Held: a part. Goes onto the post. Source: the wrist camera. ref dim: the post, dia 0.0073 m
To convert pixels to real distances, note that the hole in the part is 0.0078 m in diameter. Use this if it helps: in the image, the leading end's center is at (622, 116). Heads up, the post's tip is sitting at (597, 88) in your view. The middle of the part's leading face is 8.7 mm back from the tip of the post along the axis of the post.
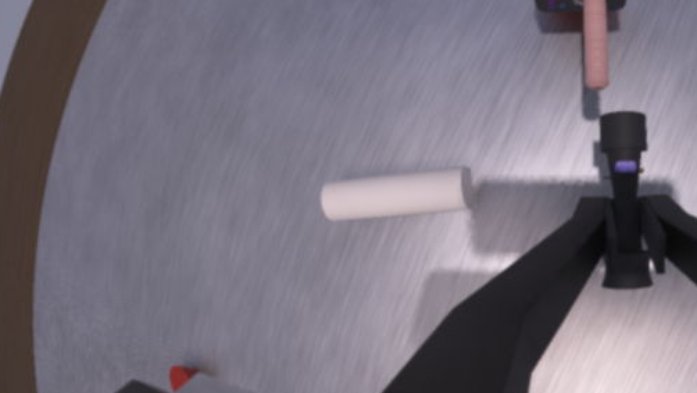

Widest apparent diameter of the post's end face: 14 px
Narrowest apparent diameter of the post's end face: 4 px
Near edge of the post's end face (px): (597, 86)
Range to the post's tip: 13.4 cm
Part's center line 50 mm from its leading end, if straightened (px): (627, 284)
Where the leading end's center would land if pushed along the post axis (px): (621, 88)
